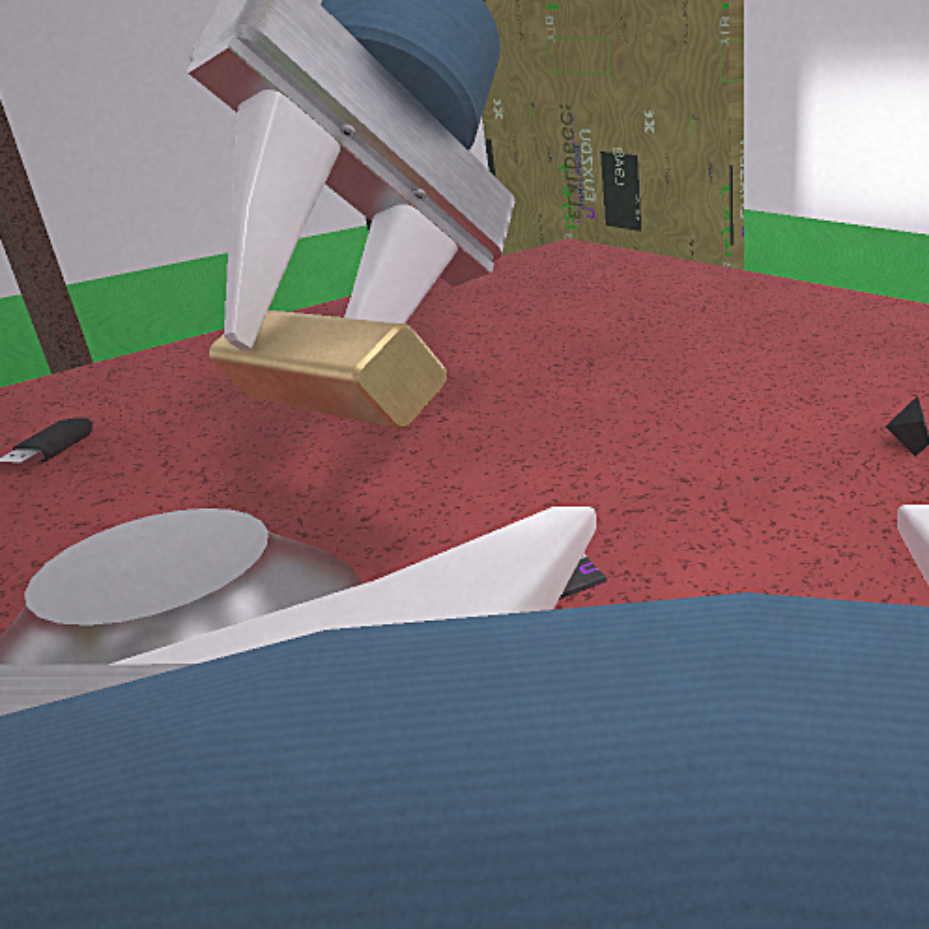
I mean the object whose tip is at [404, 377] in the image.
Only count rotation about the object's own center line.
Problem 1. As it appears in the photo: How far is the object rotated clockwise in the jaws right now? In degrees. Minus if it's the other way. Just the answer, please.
+14

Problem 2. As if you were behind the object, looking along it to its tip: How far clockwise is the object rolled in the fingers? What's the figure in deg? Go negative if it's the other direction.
-14

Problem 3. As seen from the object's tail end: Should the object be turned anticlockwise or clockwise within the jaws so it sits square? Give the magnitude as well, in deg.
clockwise, 14°
